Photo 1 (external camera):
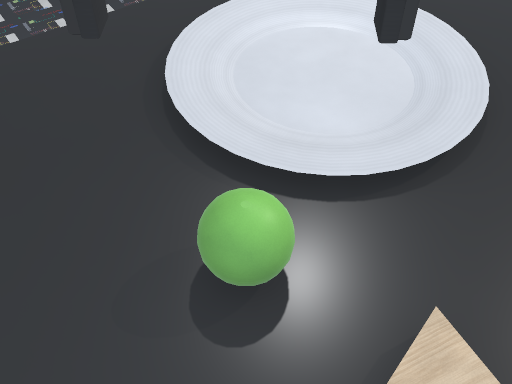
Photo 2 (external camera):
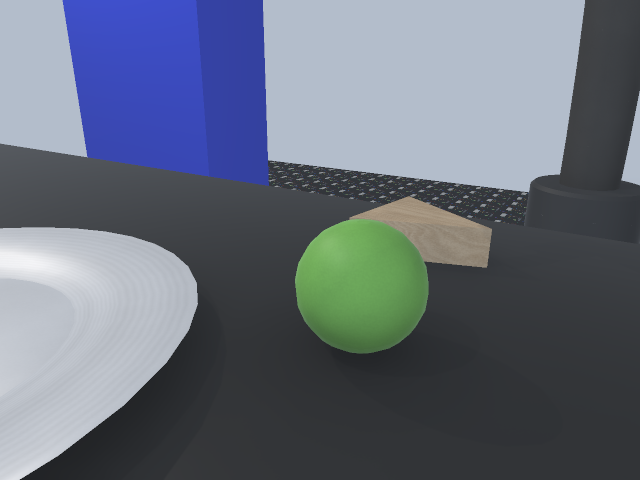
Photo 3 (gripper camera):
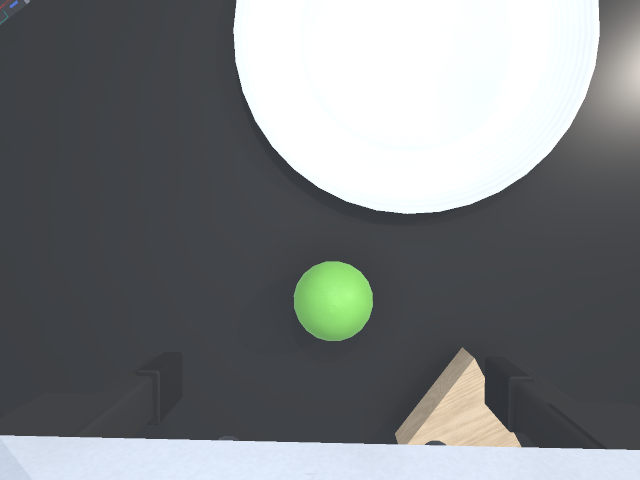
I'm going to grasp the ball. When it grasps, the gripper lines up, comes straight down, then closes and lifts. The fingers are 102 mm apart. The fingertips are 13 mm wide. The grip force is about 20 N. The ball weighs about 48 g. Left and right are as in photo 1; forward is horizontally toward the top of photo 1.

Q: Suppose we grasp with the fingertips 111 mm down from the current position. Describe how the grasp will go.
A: It slips out of the fingers as they lift.
